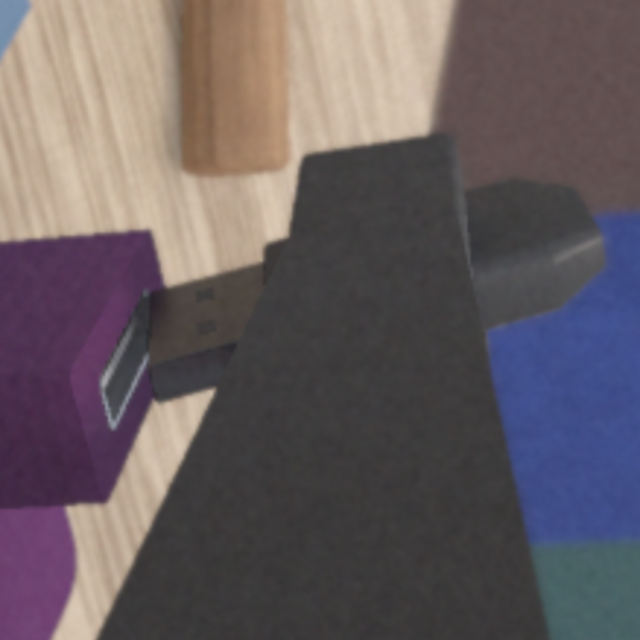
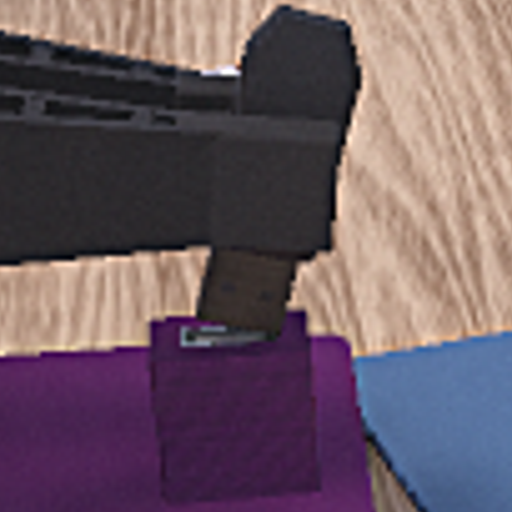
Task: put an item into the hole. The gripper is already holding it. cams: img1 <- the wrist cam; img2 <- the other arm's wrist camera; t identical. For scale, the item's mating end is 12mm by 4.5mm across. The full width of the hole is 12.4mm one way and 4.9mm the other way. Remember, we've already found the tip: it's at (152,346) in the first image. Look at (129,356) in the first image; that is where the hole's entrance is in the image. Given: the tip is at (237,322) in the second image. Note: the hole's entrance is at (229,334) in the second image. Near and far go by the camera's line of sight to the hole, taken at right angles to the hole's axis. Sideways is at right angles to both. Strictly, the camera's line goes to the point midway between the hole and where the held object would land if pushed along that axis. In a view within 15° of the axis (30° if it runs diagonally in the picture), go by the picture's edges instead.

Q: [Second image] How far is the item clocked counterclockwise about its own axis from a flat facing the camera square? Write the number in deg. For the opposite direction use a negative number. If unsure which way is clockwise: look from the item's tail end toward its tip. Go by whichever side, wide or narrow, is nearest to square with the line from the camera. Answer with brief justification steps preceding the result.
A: Across its tip, its midline runs from (194,313) to (279,330)
Square to the camera, that would run from (194,311) to (279,332)
So it's rolled about 7° counterclockwise
Answer: 7
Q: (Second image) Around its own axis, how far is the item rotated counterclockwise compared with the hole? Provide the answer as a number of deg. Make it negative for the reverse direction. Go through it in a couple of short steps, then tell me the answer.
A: Across its tip, its midline runs from (194,313) to (279,330)
Matched to the hole, that would run from (194,313) to (279,330)
So it's rolled about 0°
Answer: 0
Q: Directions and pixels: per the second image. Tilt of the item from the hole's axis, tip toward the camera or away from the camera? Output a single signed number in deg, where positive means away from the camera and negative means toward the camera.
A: 0
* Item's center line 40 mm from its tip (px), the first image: (539,239)
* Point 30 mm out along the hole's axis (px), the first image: (431,335)
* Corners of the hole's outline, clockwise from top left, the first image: (145,293), (155,334), (112,424), (101,380)
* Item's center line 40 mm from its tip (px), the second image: (305,56)
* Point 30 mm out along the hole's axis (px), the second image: (209,133)
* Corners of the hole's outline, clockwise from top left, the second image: (184,330), (273,324), (274,339), (184,345)
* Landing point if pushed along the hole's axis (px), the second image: (238,334)
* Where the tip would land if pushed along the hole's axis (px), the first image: (134,347)
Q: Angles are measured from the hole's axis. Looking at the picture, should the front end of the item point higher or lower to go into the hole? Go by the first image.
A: higher
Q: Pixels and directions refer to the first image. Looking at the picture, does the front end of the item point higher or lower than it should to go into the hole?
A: lower
